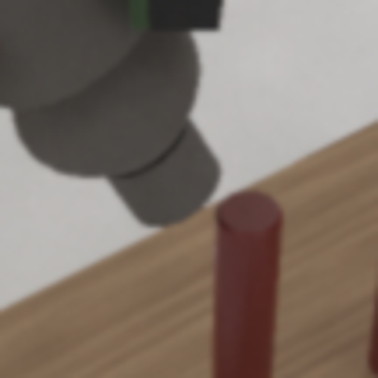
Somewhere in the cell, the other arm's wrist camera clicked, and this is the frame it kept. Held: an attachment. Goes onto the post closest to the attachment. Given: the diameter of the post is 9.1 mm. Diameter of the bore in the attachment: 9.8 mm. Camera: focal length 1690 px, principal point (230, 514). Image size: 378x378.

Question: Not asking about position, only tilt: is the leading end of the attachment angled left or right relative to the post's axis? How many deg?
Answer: Right, 27.8°
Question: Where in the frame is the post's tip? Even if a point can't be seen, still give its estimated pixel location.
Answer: (249, 210)
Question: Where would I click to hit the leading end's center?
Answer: (177, 190)
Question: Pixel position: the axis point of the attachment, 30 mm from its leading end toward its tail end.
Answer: (57, 18)
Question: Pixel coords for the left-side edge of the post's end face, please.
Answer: (219, 210)
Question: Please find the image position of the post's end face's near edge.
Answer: (249, 231)
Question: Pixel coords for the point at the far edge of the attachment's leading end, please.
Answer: (178, 155)
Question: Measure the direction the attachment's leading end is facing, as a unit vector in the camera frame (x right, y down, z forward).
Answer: [0.45, 0.53, 0.72]
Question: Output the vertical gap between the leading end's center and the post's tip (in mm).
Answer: 4 mm
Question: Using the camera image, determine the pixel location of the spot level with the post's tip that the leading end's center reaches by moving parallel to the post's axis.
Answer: (177, 212)
